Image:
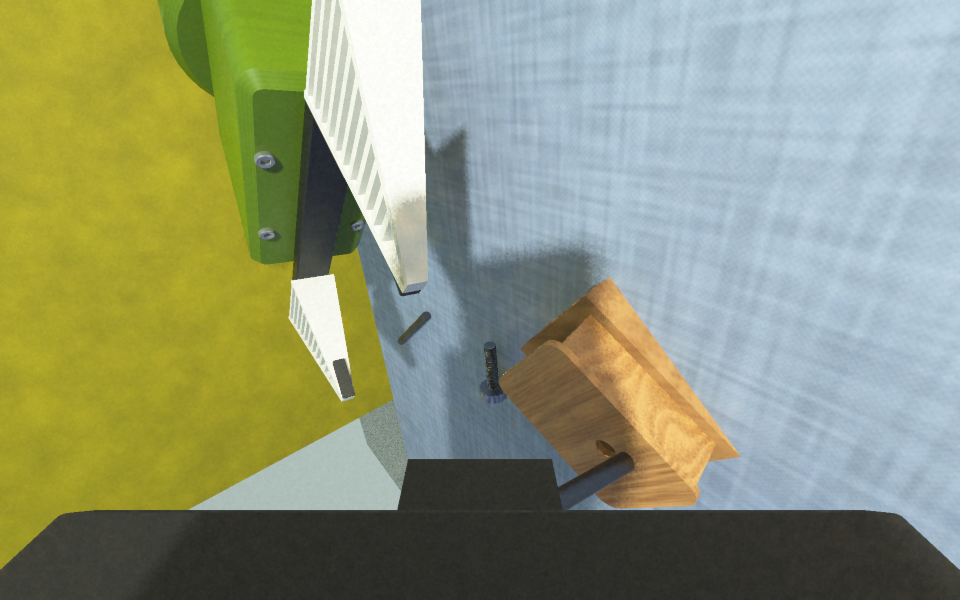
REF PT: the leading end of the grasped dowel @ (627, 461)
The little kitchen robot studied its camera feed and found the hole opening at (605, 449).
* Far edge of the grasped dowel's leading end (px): (623, 465)
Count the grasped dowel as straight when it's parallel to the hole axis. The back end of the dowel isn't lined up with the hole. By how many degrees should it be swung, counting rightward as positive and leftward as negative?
+19°
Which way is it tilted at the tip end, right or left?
right
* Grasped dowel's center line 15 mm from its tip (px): (590, 482)
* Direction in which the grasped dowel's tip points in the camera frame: [0.85, -0.20, 0.48]
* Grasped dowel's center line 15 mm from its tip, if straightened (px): (601, 501)
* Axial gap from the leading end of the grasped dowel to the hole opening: 2 mm
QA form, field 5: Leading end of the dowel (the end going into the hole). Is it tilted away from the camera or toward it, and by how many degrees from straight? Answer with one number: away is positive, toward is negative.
10°
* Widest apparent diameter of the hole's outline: 24 px
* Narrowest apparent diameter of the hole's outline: 11 px
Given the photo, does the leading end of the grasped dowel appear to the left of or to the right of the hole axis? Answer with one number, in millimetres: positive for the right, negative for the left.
7
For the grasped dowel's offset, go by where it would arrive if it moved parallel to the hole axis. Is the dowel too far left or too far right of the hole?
right
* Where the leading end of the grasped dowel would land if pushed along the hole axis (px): (630, 456)
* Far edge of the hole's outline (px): (602, 453)
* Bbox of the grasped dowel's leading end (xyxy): [620, 452, 634, 469]
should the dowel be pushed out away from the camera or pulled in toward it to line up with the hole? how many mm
pushed out away from the camera, 5 mm
